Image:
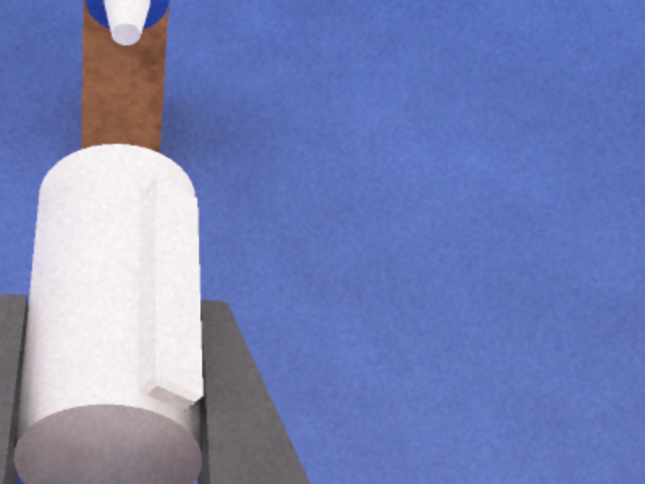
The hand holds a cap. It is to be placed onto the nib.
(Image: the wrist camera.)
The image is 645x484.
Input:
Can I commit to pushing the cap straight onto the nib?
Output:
Yes. It's lined up and straight, so guide it straight on.
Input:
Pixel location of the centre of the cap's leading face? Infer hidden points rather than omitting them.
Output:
(117, 198)
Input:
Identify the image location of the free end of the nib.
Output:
(126, 34)
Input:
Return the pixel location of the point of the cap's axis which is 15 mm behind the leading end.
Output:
(113, 318)
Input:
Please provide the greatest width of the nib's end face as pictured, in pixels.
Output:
29
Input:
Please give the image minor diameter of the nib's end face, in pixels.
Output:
22
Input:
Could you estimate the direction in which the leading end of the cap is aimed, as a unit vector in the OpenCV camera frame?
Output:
[0.00, -0.60, 0.80]
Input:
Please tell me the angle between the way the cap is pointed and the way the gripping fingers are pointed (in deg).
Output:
0.7
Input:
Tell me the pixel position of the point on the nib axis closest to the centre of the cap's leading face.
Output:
(120, 195)
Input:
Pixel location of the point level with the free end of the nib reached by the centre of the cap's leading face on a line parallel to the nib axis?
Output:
(123, 36)
